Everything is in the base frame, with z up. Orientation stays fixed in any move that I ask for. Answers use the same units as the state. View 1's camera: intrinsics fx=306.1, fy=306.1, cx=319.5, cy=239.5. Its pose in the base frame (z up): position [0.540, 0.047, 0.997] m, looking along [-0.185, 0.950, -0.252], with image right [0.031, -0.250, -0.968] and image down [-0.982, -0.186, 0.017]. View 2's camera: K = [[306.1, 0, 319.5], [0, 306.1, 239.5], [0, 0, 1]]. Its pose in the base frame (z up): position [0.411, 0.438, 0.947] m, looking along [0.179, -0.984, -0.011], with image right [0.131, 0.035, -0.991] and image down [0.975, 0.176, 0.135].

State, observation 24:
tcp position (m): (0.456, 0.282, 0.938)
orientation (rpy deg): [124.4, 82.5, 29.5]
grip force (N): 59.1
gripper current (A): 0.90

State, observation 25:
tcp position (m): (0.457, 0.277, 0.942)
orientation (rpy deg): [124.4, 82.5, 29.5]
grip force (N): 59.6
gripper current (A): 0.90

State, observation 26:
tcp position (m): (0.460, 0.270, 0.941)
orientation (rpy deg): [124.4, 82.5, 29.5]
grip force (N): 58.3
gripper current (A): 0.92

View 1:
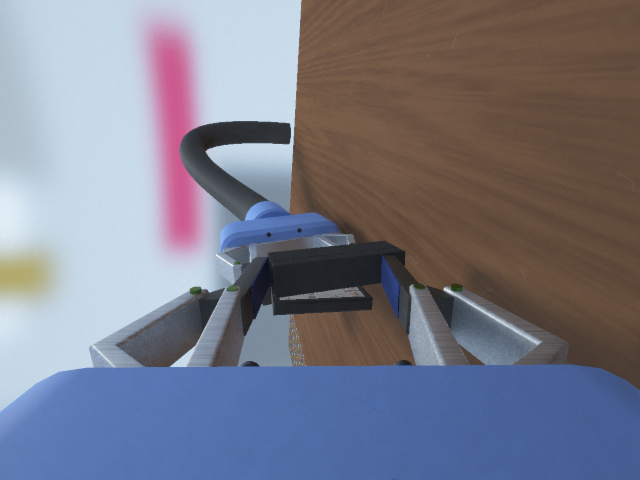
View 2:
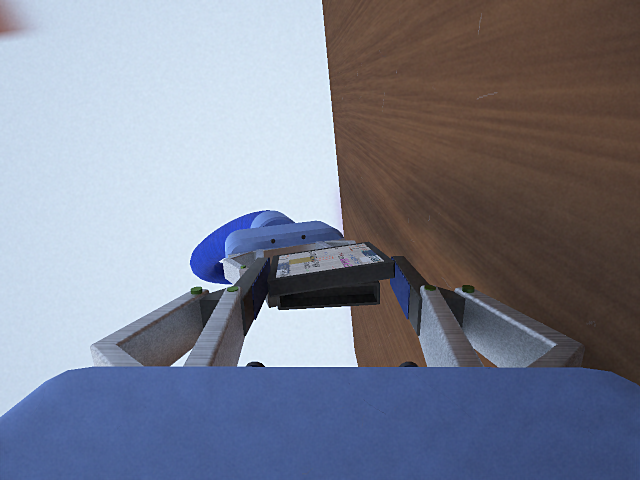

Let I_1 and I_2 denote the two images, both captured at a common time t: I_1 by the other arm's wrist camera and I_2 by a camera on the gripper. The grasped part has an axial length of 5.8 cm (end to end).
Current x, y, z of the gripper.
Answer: (0.460, 0.270, 0.941)

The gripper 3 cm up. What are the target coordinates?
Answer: (0.460, 0.270, 0.971)

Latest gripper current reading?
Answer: 0.92 A

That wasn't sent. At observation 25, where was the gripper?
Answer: (0.457, 0.277, 0.942)
